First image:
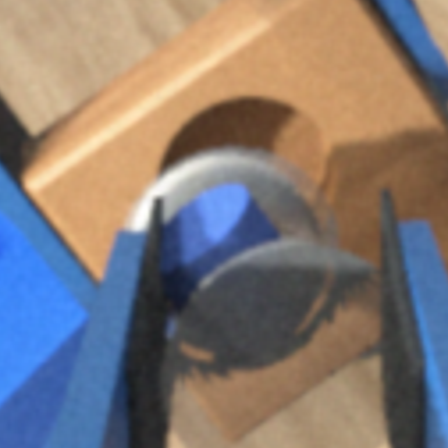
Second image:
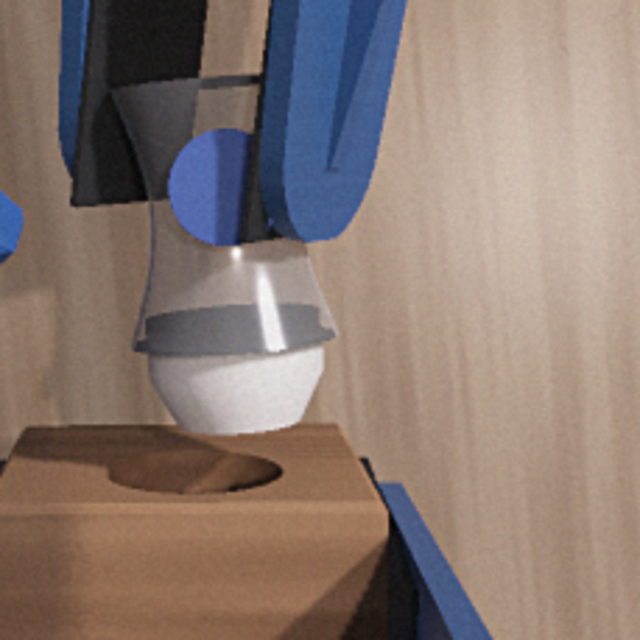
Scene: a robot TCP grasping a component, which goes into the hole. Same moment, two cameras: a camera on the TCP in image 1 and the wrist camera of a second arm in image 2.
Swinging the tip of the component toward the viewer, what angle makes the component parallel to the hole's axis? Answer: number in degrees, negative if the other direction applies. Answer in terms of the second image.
-1

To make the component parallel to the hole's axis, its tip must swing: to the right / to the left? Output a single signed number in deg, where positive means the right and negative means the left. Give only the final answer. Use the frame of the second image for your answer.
-4
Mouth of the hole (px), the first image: [247, 183]
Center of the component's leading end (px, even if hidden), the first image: [212, 225]
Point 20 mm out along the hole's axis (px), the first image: [274, 247]
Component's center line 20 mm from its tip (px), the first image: [249, 291]
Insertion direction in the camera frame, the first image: [-0.16, -0.26, 0.95]
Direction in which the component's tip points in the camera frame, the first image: [-0.22, -0.25, 0.94]
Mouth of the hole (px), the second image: [193, 470]
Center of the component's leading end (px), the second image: [239, 421]
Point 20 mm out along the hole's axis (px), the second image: [191, 303]
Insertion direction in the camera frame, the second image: [0.01, 0.99, 0.15]
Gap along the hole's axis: 6 mm
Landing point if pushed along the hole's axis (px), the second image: [239, 471]
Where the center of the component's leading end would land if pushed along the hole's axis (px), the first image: [206, 206]
